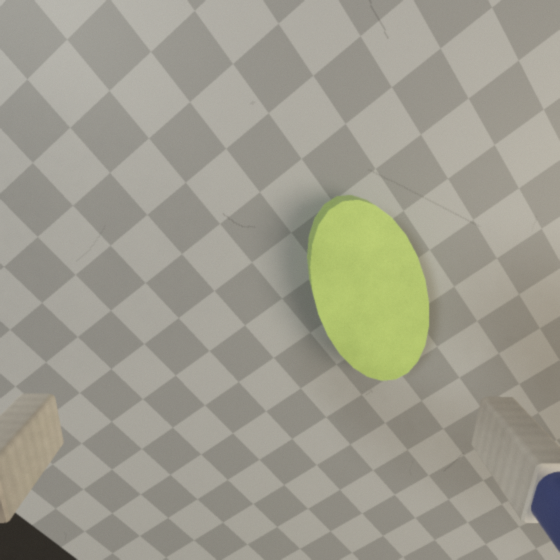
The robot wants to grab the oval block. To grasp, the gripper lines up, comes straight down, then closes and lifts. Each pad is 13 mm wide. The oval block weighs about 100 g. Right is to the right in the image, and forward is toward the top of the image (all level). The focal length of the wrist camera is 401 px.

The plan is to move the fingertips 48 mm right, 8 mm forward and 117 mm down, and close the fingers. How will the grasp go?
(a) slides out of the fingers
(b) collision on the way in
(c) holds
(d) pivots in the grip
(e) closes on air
e
